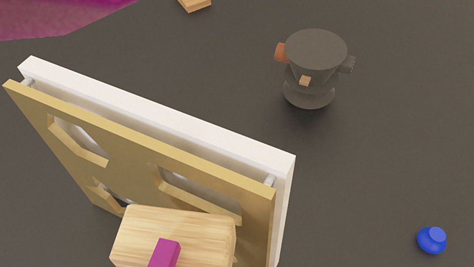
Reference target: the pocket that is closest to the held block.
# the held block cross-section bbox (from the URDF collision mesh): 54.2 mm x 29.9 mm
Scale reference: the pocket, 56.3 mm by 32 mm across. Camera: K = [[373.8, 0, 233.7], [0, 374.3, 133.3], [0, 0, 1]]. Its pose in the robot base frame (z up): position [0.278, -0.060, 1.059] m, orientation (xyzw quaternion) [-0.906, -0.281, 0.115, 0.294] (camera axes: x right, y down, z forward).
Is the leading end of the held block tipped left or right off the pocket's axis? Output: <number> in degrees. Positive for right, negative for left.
-17
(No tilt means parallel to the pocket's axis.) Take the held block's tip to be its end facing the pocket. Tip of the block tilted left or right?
Left
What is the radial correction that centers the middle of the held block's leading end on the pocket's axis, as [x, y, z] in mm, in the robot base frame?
[-2.8, -0.4, 0.2]
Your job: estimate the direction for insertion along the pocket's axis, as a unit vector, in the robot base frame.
[-0.15, 0.99, 0.00]
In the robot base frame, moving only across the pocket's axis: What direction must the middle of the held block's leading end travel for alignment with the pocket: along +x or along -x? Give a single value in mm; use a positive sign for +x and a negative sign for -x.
-2.8
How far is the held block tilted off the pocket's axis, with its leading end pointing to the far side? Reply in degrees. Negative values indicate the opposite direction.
7
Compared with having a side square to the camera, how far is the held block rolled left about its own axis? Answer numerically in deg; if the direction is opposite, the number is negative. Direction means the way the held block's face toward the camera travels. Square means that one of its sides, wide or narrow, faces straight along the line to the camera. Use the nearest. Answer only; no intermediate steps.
14
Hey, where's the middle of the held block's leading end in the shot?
(183, 221)
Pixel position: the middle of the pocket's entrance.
(194, 194)
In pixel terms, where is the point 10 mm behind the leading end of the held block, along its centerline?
(179, 240)
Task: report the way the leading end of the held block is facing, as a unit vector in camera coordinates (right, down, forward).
[0.15, -0.79, 0.59]
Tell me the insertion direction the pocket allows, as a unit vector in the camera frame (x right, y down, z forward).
[0.45, -0.73, 0.52]
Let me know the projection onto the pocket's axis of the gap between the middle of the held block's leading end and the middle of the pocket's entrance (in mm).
15.7 mm
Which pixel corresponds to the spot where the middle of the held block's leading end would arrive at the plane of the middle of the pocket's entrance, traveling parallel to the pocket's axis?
(199, 196)
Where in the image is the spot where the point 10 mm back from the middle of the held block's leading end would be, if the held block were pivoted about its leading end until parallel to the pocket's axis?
(173, 238)
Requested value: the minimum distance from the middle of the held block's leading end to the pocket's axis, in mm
2.8 mm
